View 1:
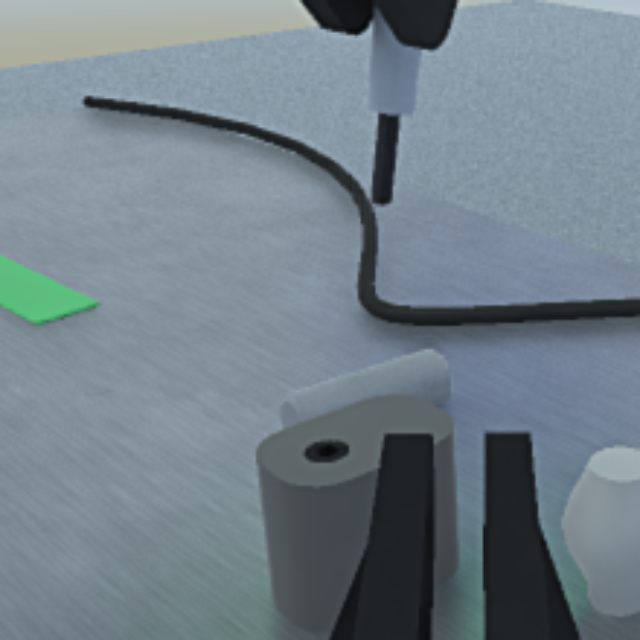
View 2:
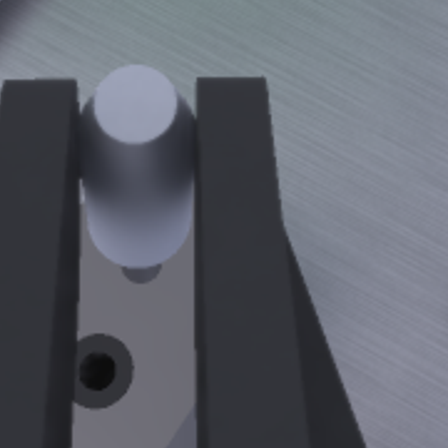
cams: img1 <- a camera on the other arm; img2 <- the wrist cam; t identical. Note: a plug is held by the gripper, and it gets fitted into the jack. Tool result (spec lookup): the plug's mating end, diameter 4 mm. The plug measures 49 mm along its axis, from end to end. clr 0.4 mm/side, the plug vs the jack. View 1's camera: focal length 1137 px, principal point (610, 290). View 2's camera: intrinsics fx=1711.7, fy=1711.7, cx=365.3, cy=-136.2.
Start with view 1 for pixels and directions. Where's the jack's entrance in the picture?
(326, 451)
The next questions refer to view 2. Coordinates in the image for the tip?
(141, 264)
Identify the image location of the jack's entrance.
(97, 371)
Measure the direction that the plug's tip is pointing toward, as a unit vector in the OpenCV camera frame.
[-0.11, 0.44, 0.89]
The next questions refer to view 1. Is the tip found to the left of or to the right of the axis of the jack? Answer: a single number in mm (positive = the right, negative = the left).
13.8
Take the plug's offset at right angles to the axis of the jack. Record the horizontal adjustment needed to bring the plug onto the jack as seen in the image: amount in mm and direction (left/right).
13.8 mm left
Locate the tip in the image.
(380, 203)
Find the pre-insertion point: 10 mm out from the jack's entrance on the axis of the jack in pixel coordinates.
(322, 407)
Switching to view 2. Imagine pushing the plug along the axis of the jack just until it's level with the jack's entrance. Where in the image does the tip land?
(202, 331)
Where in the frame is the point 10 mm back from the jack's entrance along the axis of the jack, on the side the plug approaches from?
(83, 362)
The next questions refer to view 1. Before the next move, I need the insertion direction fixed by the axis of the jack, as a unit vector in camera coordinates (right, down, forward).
[-0.02, 0.92, 0.38]
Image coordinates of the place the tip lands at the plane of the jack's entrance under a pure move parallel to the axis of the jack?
(395, 447)
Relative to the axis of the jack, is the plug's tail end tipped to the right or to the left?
Right
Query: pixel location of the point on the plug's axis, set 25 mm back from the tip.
(394, 70)
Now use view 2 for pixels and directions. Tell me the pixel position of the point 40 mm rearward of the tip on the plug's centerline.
(136, 142)
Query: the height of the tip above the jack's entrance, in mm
52.4 mm
